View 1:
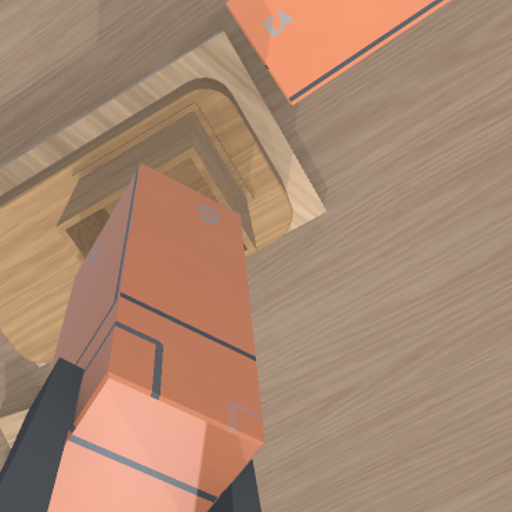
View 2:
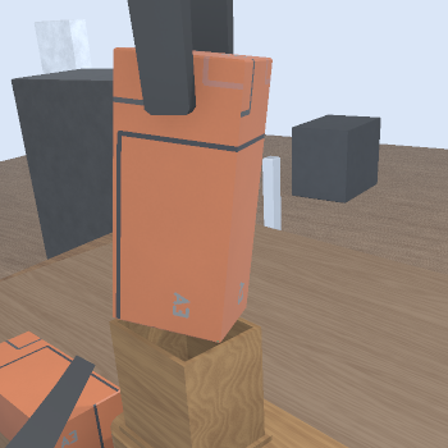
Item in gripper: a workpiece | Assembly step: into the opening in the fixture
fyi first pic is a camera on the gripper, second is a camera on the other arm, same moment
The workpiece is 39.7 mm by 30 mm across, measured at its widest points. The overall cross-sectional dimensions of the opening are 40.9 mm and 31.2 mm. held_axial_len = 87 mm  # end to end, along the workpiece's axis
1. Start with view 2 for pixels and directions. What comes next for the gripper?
Swing the workpiece's back end 8° left, pivoting on its tip. Turn it 29° clockwise, as seen from its back end. Then guide it straight in.

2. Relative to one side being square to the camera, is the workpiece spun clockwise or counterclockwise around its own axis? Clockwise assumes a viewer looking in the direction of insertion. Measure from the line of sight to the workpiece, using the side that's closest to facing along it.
Clockwise
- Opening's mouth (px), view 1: (156, 239)
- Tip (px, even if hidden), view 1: (155, 244)
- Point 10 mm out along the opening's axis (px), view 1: (154, 252)
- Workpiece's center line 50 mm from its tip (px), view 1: (145, 355)
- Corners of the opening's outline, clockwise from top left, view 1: (65, 229), (190, 156), (247, 249), (125, 316)
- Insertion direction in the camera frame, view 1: [0.04, -0.35, 0.94]
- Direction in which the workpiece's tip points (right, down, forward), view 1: [0.04, -0.47, 0.88]
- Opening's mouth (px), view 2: (183, 324)
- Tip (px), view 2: (181, 313)
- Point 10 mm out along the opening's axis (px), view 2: (180, 299)
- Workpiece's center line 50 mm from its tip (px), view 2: (189, 176)
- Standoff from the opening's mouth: 4 mm
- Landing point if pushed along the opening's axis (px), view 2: (182, 324)
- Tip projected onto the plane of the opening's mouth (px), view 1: (156, 239)

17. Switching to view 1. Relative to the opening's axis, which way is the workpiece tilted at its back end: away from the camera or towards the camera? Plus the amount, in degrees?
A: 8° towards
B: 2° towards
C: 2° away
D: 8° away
D

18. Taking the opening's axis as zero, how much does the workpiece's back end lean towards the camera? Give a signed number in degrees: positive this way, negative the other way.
-8

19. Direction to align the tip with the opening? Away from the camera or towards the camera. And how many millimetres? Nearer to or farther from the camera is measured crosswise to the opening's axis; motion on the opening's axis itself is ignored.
0 mm
